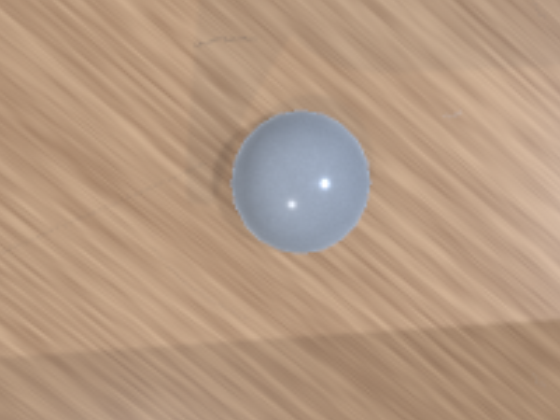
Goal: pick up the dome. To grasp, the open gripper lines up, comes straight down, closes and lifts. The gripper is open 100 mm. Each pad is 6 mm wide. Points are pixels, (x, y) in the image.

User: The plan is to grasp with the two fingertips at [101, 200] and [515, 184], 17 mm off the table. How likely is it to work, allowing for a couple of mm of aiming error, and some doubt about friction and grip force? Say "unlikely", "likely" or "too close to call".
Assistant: unlikely
